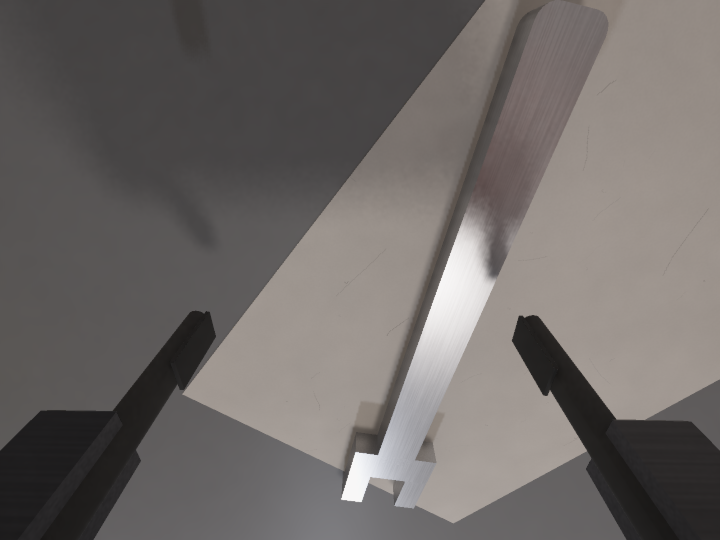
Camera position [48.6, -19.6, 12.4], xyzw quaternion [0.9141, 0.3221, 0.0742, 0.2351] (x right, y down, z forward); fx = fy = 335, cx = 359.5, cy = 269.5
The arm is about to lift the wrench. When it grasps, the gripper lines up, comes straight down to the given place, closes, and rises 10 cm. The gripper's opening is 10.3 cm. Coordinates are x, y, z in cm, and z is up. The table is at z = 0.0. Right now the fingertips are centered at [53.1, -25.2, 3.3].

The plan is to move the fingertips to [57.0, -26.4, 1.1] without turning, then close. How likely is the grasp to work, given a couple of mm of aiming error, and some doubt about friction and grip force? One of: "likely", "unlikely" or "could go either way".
could go either way

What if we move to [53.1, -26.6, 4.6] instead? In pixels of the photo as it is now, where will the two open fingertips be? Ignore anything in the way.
[177, 376] and [496, 380]
